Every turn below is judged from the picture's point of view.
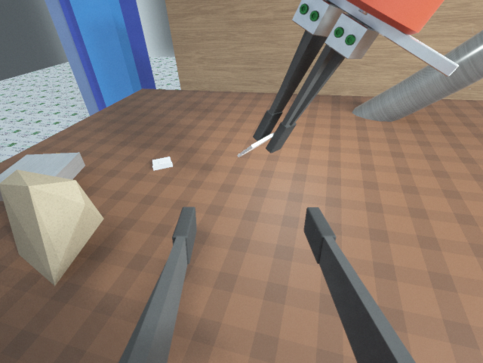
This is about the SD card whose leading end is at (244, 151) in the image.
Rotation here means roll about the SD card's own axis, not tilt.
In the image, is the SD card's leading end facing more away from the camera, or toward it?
Toward
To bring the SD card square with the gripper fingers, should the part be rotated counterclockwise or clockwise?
Counterclockwise
